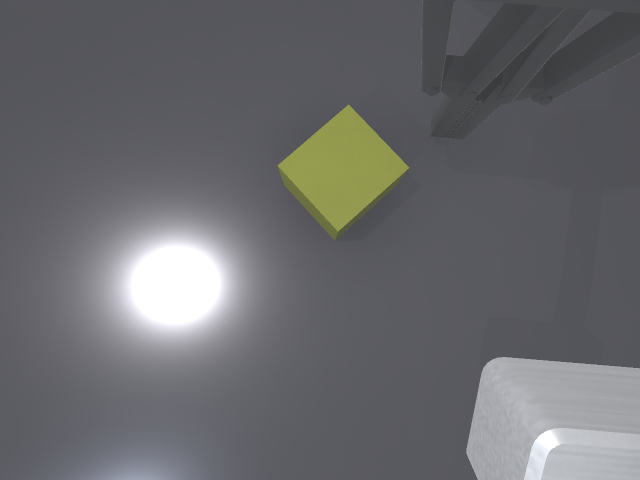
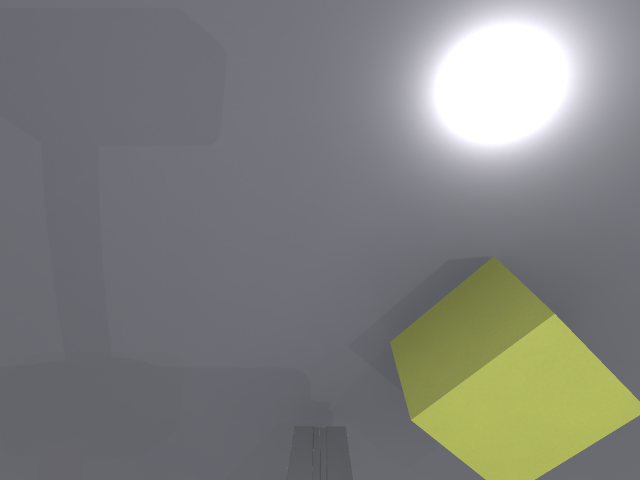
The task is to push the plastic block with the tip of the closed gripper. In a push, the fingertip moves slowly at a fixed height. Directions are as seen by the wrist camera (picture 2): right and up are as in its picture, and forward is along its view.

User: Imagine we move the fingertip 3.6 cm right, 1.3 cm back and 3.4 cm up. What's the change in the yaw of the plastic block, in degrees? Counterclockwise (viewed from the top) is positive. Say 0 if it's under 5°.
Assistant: -28

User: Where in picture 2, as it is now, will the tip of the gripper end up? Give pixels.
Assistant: (436, 348)

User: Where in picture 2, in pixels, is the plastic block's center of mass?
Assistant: (500, 371)

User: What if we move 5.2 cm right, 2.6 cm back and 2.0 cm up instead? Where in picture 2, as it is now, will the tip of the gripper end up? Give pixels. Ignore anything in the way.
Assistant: (509, 414)
